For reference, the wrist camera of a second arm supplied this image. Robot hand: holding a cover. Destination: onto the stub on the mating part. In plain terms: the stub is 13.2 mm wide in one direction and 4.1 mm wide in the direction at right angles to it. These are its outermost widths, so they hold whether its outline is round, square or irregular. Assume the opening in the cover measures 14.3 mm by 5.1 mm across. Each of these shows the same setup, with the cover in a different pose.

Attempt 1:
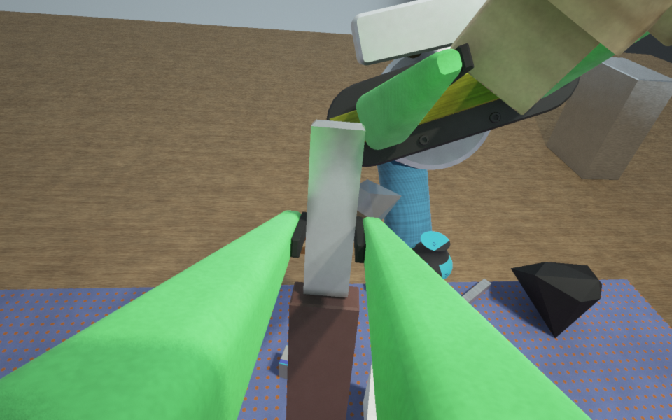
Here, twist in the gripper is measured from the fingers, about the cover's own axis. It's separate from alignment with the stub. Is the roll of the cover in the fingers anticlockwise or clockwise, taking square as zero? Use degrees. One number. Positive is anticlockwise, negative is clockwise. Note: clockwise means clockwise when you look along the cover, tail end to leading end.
-34.2
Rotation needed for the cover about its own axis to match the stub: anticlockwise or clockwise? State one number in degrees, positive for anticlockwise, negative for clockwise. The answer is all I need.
14.2
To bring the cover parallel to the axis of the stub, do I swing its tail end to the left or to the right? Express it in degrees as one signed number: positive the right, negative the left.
-28.9
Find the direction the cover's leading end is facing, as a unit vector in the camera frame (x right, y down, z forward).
[-0.49, 0.60, 0.63]

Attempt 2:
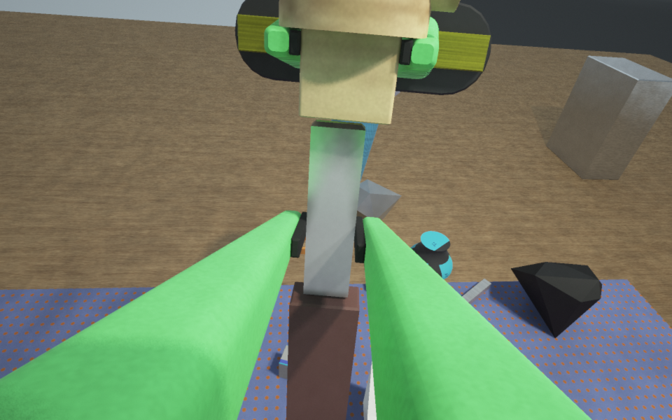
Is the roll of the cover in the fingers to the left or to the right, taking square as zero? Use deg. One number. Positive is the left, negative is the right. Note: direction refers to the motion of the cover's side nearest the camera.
0.0
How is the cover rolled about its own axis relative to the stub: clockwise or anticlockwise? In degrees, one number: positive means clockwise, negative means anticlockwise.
2.4
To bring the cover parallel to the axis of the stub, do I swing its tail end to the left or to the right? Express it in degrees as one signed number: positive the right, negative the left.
0.0
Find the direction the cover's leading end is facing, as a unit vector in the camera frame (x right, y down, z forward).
[-0.08, 0.91, 0.41]

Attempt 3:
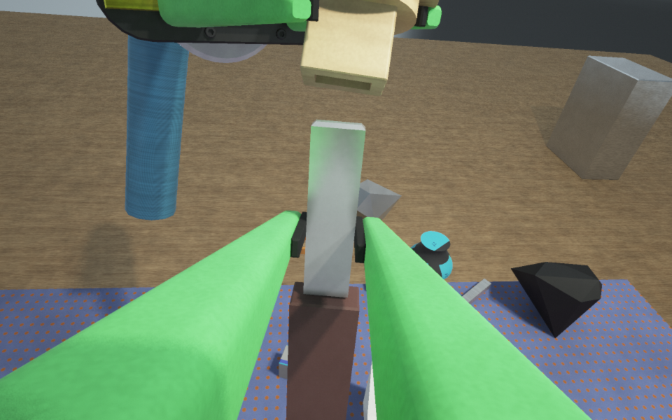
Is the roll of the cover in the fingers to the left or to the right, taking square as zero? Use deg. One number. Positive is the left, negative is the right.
26.2
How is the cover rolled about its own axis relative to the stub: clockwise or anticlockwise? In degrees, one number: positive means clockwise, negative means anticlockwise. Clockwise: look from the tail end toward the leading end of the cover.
-0.5
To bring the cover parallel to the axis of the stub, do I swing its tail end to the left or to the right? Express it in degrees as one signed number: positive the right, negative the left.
-3.8
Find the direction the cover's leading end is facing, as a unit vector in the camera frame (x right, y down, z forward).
[-0.14, 0.99, -0.05]

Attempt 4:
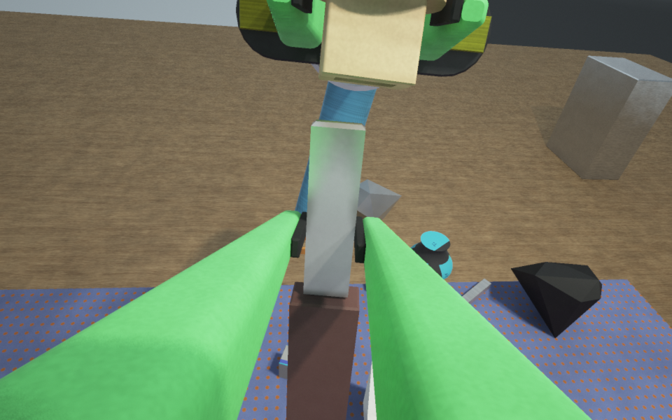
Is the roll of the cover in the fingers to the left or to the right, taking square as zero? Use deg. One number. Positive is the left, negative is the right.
-7.2
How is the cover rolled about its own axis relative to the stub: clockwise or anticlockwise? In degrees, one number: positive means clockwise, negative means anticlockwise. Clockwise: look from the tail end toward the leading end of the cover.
-7.2
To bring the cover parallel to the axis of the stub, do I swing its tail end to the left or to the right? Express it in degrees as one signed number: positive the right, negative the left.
-1.4
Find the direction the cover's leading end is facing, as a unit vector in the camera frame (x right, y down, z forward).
[-0.11, 0.97, 0.19]

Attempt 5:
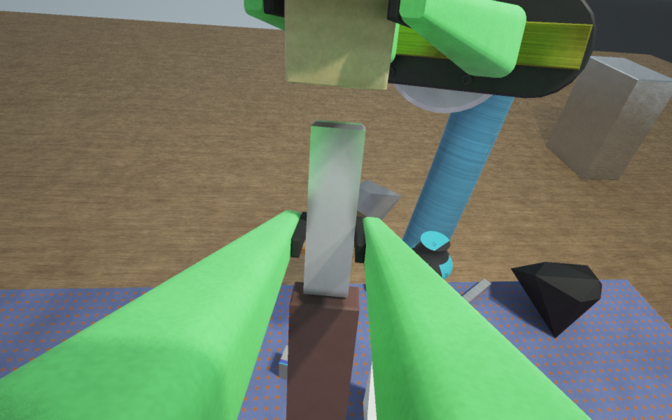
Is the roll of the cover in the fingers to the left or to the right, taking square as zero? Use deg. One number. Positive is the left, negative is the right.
-21.0
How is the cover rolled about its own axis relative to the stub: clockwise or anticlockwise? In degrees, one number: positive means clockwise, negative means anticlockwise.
0.3
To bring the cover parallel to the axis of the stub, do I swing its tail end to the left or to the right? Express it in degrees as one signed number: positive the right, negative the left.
0.2
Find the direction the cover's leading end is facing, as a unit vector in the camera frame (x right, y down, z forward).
[-0.07, 0.83, 0.55]

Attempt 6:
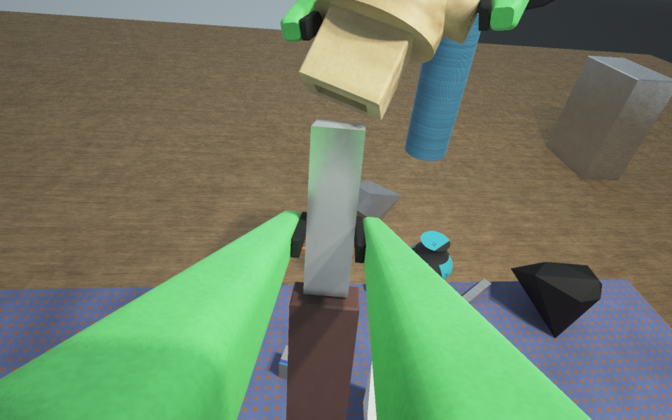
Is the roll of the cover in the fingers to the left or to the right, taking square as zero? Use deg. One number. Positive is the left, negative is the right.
-8.3
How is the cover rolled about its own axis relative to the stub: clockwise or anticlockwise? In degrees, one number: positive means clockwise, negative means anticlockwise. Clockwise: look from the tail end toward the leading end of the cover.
15.0
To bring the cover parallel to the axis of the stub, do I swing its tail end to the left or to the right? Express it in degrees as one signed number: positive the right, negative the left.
-21.1
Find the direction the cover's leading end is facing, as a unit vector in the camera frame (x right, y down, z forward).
[-0.43, 0.90, -0.02]
